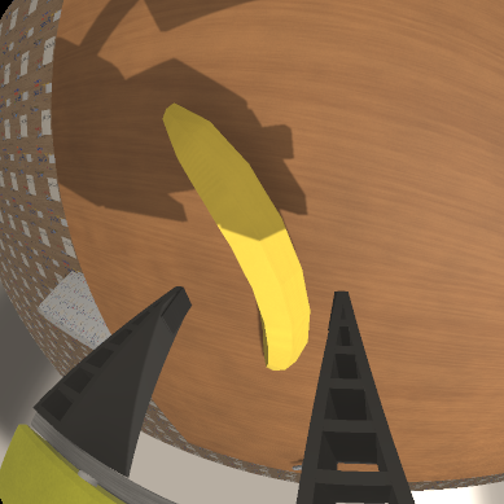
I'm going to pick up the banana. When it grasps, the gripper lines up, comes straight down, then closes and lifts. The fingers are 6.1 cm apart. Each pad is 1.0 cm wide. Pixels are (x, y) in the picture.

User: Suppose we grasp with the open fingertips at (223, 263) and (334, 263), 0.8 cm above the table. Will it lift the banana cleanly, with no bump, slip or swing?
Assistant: Yes.
